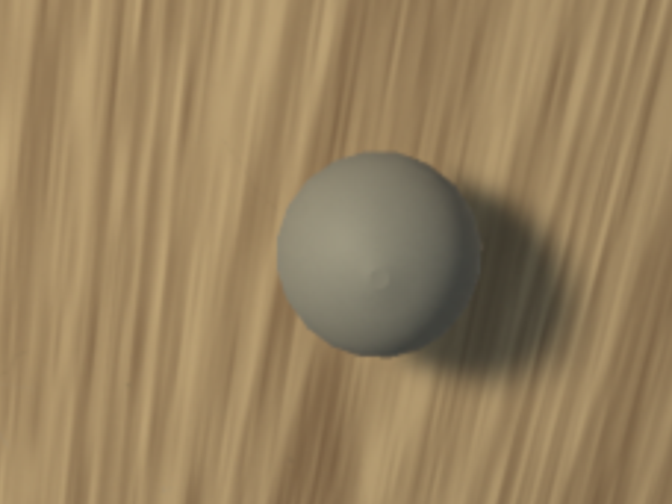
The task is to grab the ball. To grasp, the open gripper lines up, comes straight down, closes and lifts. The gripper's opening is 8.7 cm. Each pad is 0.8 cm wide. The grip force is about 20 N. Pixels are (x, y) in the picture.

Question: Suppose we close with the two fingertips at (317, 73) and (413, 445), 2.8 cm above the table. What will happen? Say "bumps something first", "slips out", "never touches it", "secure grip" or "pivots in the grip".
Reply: secure grip
